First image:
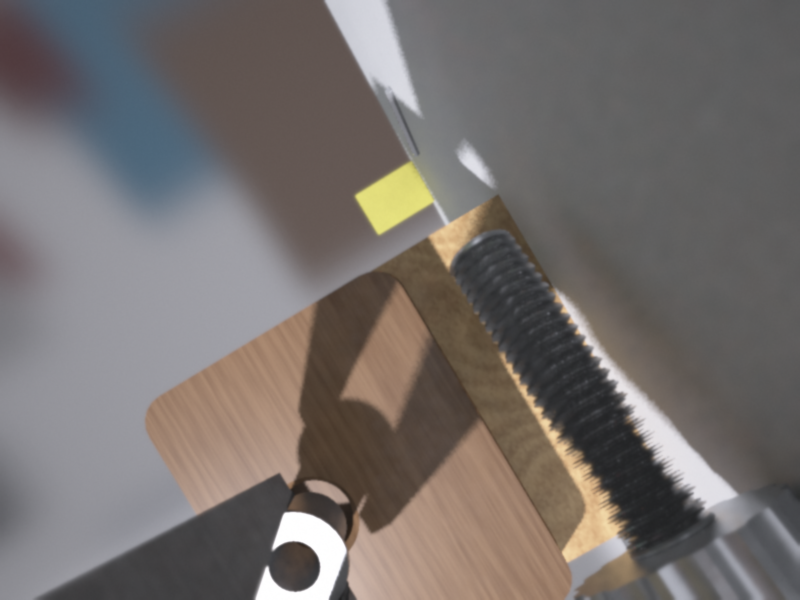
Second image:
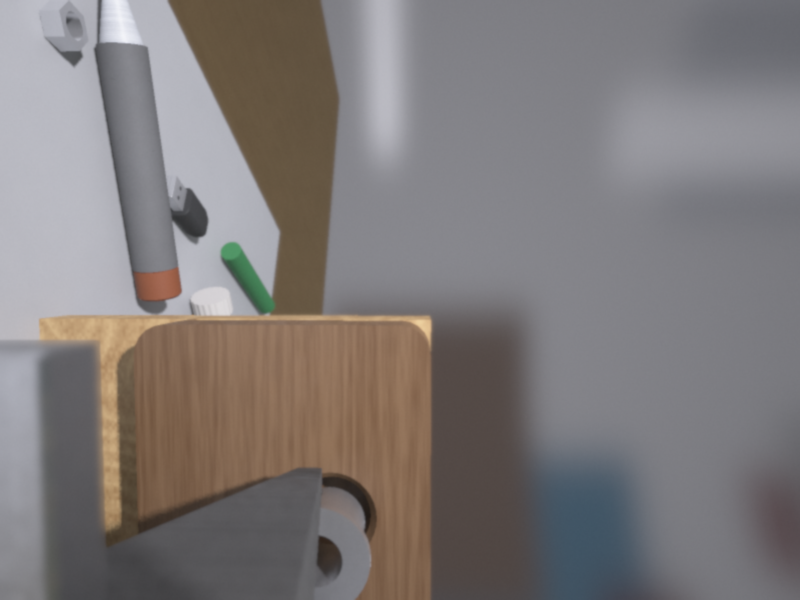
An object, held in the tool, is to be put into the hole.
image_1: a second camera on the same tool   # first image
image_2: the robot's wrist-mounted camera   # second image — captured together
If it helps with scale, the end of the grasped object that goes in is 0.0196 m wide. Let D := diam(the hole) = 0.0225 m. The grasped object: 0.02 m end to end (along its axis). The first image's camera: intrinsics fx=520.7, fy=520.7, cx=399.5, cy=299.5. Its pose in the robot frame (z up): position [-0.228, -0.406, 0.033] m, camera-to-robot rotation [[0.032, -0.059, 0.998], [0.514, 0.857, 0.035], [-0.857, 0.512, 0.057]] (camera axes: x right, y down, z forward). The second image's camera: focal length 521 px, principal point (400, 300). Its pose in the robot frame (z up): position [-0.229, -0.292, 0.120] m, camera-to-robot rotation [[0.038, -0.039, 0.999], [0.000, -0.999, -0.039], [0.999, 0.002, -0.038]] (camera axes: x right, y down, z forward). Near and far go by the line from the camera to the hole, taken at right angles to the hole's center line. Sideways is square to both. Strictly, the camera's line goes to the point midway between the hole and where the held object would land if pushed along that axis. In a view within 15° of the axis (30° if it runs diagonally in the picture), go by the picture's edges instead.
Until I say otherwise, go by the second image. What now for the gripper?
It's lined up and straight, so slide it straight in.
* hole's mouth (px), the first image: (313, 521)
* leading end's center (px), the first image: (311, 526)
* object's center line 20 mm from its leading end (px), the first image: (294, 566)
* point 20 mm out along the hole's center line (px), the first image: (297, 560)
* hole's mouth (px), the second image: (331, 517)
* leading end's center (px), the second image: (329, 521)
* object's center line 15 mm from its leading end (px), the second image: (319, 549)
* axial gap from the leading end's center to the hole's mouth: 2.4 mm
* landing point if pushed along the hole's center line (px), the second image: (331, 517)
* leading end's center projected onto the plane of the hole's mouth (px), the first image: (313, 522)
